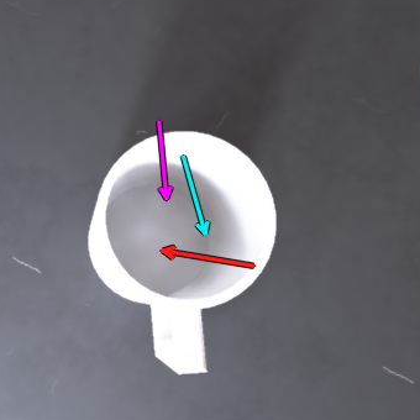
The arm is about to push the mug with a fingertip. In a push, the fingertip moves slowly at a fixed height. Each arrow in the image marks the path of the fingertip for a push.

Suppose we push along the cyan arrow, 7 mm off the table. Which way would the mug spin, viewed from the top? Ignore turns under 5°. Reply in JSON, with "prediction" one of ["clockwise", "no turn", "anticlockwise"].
{"prediction": "clockwise"}
